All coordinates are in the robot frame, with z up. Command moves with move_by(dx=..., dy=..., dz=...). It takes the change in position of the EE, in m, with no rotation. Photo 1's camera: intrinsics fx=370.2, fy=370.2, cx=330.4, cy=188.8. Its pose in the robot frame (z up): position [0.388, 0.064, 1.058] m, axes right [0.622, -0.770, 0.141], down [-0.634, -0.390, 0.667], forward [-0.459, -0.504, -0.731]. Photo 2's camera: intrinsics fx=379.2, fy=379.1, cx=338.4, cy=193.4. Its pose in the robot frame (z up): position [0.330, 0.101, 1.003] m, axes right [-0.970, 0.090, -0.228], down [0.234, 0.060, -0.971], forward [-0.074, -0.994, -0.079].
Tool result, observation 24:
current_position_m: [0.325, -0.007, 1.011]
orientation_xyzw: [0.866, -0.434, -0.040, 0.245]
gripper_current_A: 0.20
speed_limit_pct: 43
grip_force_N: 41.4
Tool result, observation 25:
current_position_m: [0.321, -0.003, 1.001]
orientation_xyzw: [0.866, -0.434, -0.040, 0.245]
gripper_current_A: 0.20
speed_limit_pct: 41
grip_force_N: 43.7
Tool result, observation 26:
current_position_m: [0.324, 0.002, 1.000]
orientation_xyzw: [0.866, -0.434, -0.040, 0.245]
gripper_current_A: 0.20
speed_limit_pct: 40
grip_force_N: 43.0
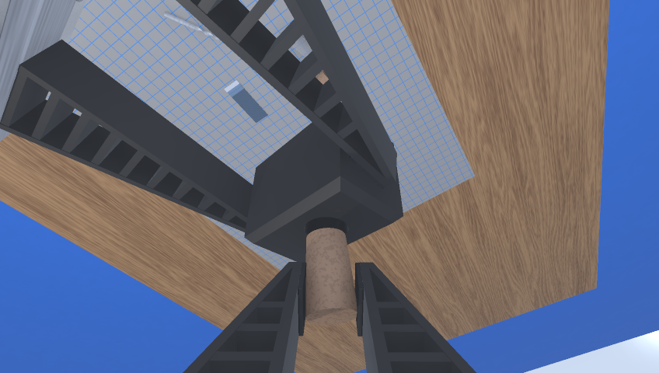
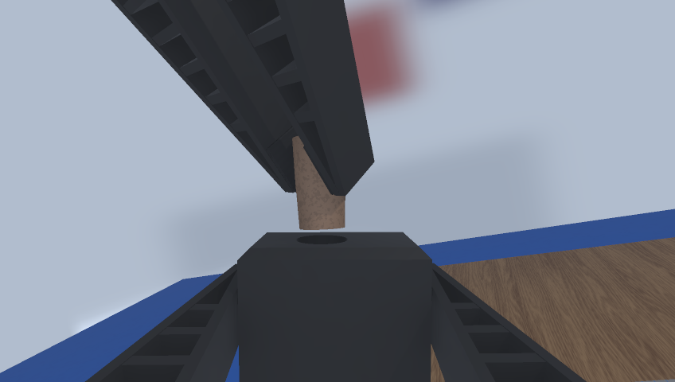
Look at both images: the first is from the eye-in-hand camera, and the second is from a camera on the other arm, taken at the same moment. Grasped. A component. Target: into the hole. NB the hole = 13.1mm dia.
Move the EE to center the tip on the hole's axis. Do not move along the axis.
move_by(dx=0.000, dy=0.000, dz=0.000)
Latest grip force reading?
43.0 N
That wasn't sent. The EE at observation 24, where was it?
[0.325, -0.007, 1.011]
